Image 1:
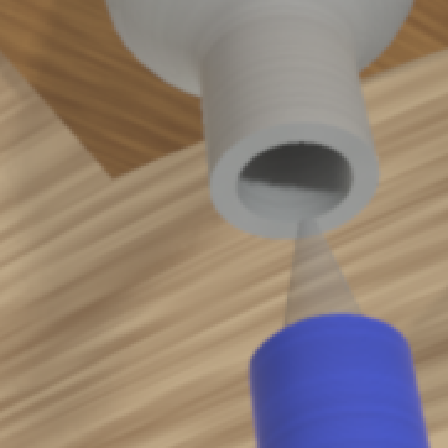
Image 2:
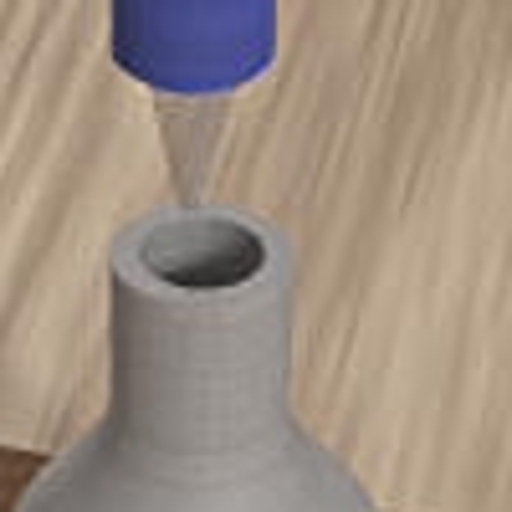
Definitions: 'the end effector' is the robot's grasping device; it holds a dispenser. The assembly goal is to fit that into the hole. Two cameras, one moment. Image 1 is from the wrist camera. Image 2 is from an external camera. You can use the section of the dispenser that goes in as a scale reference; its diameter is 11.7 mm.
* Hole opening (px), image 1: x=295, y=183
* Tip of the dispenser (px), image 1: x=307, y=224
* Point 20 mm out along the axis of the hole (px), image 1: x=313, y=304
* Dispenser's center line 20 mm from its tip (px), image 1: x=327, y=352
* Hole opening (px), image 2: x=202, y=252
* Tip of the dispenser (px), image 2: x=189, y=208
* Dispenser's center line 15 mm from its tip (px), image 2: x=191, y=98
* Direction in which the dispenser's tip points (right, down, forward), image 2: [0.02, 0.83, 0.55]
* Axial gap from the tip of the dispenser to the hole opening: 6.2 mm
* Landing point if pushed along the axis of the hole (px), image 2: x=188, y=252
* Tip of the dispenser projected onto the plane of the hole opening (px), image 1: x=301, y=189
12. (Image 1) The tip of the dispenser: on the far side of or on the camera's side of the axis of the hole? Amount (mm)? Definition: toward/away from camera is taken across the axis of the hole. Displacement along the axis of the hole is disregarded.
1.4 mm to the far side
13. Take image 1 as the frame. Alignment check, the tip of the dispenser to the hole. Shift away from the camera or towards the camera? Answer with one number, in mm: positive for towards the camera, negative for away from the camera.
1.4
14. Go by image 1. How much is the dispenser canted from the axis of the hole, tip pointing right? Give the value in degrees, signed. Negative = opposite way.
0.0
